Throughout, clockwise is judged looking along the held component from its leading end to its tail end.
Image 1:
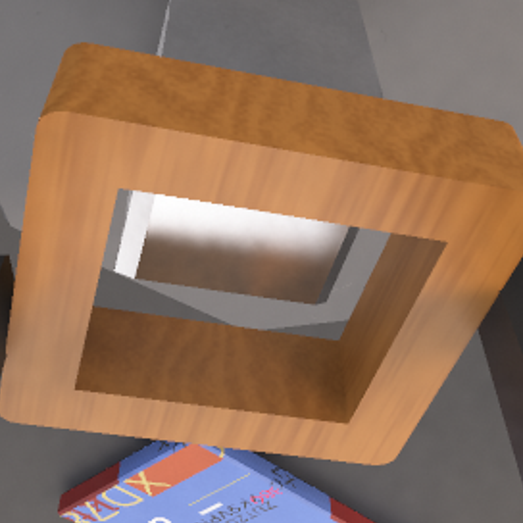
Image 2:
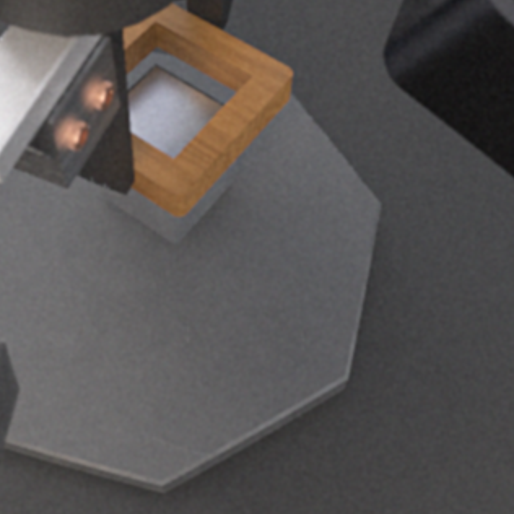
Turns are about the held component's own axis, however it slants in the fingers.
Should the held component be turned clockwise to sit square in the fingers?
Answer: yes

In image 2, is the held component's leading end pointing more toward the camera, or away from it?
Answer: away
